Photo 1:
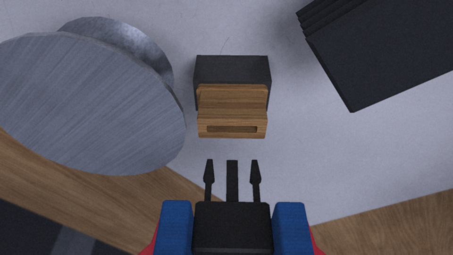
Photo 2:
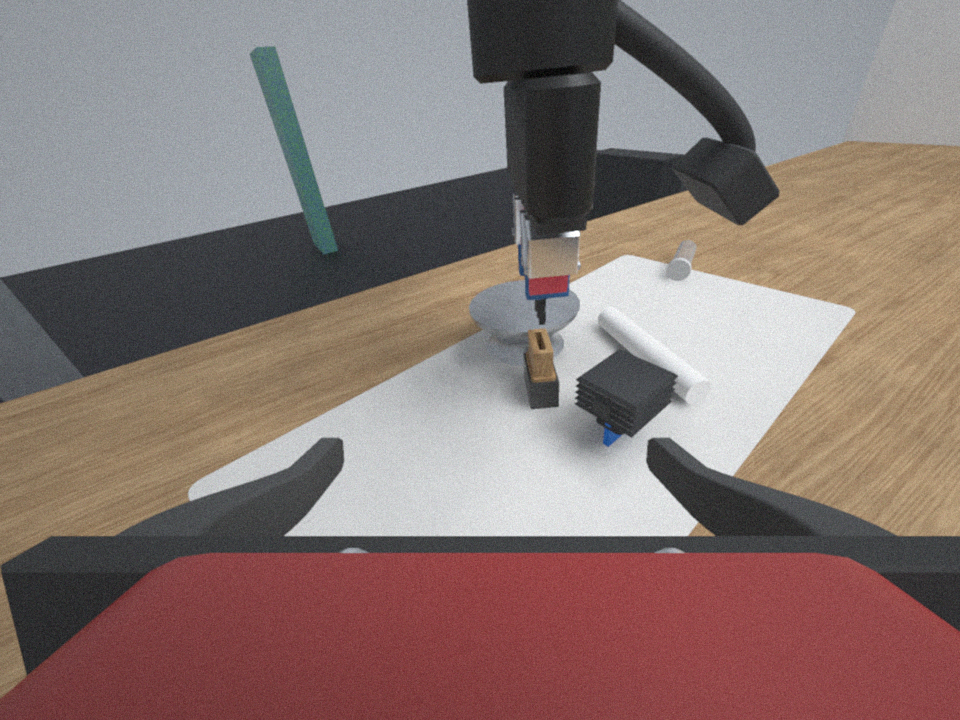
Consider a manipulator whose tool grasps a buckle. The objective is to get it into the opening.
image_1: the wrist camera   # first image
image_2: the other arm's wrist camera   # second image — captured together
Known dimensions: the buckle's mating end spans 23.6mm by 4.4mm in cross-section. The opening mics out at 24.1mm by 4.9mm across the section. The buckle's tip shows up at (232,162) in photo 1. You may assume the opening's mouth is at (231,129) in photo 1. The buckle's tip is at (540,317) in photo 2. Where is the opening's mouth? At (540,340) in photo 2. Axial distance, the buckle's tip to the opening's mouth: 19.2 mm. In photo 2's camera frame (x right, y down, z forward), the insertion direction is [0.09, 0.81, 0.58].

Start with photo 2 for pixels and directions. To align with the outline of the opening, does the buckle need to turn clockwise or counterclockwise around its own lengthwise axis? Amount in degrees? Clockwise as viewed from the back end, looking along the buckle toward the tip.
0°
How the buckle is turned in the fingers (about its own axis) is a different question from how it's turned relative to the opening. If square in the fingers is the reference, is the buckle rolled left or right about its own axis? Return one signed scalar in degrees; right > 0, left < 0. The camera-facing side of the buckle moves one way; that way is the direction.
0
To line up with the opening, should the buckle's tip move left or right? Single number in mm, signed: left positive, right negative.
0
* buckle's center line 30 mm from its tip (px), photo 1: (232,232)
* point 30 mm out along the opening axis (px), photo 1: (232,184)
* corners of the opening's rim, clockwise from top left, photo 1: (206,125), (257,126), (256,132), (206,132)
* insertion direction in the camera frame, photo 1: [0.02, -0.73, 0.68]
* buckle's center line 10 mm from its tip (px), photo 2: (539,304)
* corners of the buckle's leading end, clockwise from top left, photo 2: (534,310), (540,309), (545,324), (539,325)
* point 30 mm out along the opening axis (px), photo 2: (539,303)
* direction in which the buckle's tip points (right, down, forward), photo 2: [0.09, 0.81, 0.58]
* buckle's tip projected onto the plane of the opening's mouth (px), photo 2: (540,340)
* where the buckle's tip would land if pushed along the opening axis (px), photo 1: (231,129)
